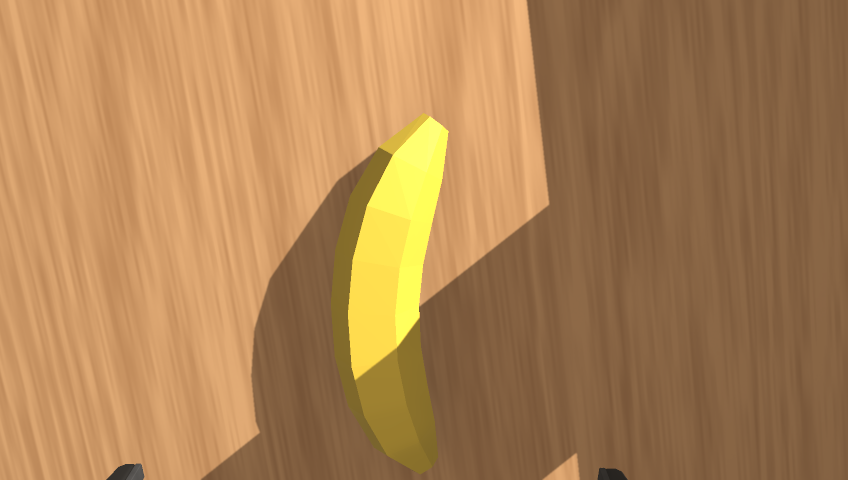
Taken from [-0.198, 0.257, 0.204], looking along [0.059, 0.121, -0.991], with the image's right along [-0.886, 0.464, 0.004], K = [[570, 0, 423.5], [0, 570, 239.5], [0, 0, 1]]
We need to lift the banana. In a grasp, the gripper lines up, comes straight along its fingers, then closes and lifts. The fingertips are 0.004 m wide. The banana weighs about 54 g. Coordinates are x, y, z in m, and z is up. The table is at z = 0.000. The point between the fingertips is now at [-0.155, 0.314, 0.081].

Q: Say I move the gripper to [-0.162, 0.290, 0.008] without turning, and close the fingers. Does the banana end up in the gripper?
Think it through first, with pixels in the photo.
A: Open fingertips: [226, 293] and [522, 296]
Their height above the table: 0.008 m
Way in: clear.
The fingers overlap it by 0.020 m from their tips.
Width at the pads: 0.029 m
Once gripped, the pads press on it head-on.
Weight: about 54 g
Center of mass: [387, 304]
The pads can hold that.
Answer: Yes

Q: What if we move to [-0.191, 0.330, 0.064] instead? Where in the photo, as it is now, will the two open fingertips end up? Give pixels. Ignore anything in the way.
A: [328, 424] and [729, 428]

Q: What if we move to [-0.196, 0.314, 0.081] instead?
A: [302, 388] and [764, 393]

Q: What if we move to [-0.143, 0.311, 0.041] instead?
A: [169, 406] and [516, 410]

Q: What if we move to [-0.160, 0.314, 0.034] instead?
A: [230, 381] and [565, 384]

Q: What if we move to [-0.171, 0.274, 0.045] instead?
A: [181, 259] and [550, 263]

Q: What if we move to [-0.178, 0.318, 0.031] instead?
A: [290, 364] and [621, 367]
